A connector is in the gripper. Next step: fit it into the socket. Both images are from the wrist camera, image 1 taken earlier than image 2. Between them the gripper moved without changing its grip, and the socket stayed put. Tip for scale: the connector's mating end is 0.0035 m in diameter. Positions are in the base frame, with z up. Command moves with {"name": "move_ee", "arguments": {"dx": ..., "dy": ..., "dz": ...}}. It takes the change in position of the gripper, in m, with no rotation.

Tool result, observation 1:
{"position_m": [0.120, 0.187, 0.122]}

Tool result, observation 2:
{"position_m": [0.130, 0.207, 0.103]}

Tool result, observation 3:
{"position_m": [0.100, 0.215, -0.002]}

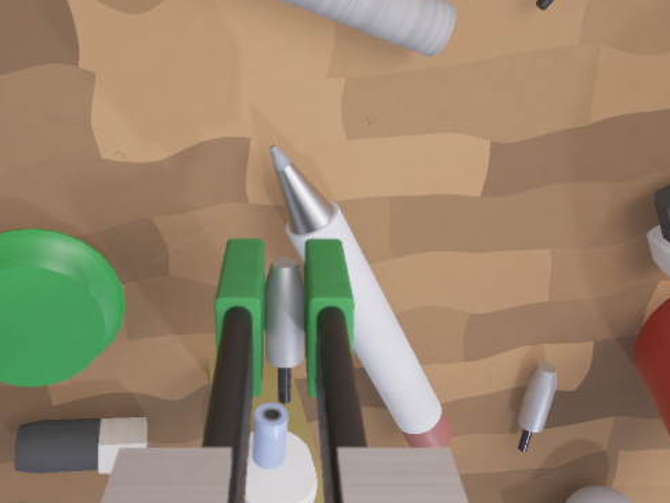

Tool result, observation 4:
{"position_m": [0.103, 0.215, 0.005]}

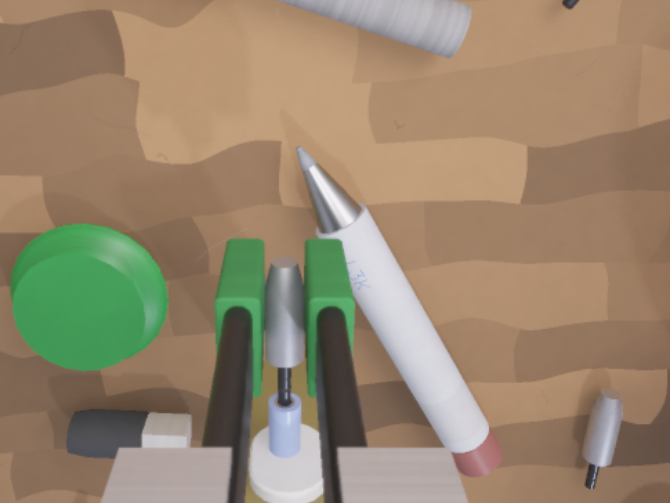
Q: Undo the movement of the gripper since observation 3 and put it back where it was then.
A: {"name": "move_ee", "arguments": {"dx": -0.003, "dy": 0.000, "dz": -0.007}}
